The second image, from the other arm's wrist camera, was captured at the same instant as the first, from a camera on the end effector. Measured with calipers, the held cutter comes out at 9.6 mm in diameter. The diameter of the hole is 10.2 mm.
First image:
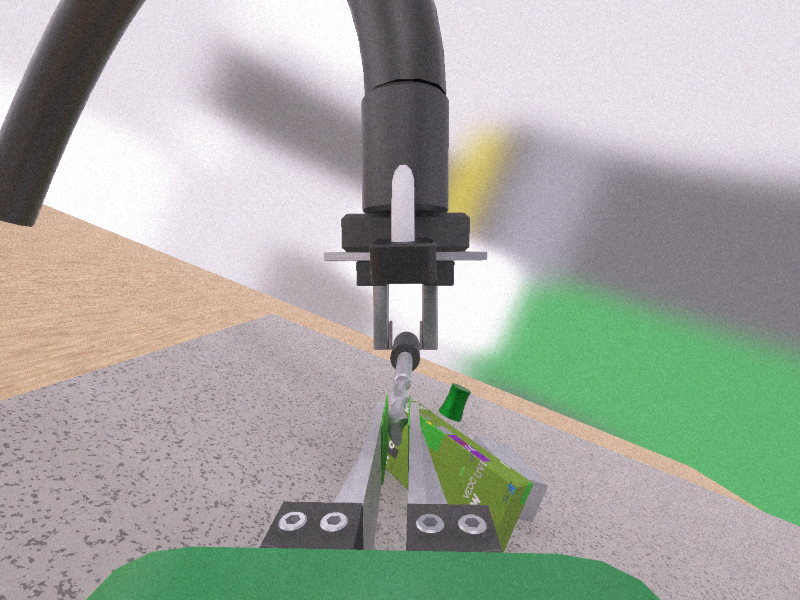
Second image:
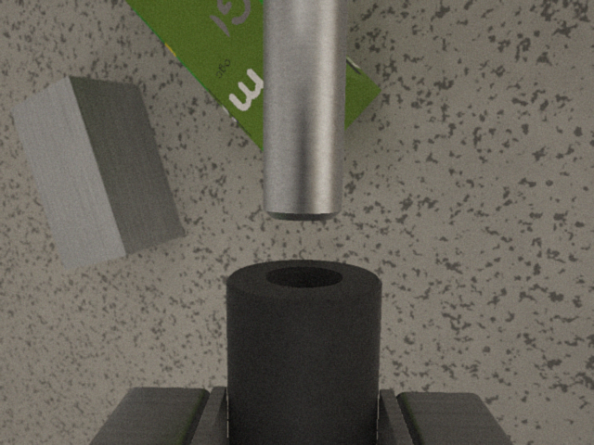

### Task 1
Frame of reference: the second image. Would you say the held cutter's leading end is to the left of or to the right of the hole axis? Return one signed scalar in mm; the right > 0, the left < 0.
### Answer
0
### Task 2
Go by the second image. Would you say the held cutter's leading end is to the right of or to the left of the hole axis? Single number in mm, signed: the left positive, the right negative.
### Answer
0
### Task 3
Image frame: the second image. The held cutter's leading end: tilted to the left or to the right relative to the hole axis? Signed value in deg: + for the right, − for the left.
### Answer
0
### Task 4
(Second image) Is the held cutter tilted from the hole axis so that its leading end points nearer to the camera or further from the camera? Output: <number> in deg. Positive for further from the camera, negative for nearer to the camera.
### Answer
0
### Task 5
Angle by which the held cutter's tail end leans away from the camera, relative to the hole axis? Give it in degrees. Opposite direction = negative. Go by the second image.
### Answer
0
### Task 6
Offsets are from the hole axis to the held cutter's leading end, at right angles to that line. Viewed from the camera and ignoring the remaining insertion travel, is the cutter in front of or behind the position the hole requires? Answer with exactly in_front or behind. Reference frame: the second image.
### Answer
in_front
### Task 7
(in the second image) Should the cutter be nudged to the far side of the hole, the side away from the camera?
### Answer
Yes
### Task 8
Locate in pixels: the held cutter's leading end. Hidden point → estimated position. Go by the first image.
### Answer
[405, 358]
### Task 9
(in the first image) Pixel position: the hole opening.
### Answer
[405, 358]
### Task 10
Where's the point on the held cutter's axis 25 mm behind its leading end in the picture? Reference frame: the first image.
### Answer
[403, 369]
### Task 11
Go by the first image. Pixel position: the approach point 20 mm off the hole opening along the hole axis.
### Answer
[404, 366]
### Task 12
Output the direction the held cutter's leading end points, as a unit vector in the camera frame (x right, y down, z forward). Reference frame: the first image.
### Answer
[0.04, -0.11, 0.99]
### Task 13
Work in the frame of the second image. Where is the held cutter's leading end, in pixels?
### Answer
[302, 217]
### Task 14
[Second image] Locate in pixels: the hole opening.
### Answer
[303, 276]
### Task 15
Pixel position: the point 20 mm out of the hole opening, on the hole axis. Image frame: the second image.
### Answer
[305, 118]
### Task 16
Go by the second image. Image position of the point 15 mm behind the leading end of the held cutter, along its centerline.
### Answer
[304, 89]
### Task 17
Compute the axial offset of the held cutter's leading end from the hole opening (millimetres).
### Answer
8 mm
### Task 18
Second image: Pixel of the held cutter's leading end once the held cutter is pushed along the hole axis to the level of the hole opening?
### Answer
[301, 280]
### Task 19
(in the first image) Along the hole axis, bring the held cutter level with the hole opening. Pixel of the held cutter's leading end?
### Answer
[405, 355]
